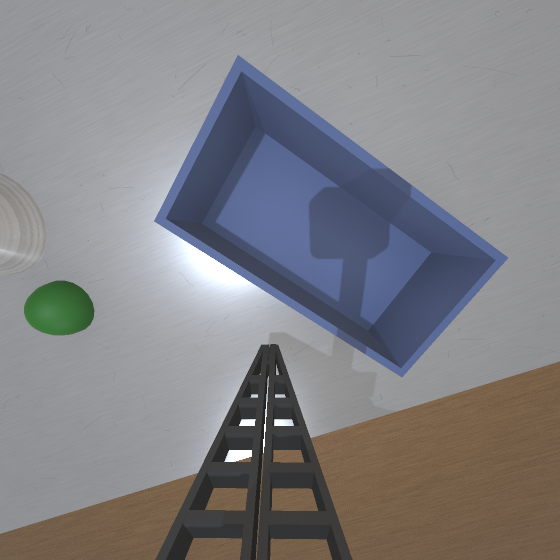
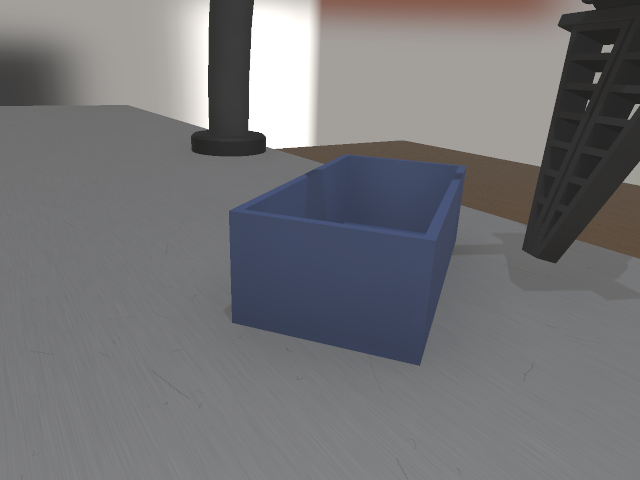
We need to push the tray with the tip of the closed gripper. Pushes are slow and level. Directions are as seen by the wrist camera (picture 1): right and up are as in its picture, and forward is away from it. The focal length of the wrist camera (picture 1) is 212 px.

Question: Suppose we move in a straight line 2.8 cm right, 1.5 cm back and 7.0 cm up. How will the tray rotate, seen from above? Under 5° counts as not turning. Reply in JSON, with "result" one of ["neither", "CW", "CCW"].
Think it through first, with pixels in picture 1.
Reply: The push goes from (270, 350) to (315, 242).
In picture 1, it goes mostly up.
The center of mass is at (321, 238).
The push's line passes through the center of mass.
Pushing up, through the center of mass, slides it with almost no turn.
Answer: {"result": "neither"}

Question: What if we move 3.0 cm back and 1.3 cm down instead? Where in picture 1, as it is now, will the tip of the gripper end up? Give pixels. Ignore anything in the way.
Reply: (267, 395)
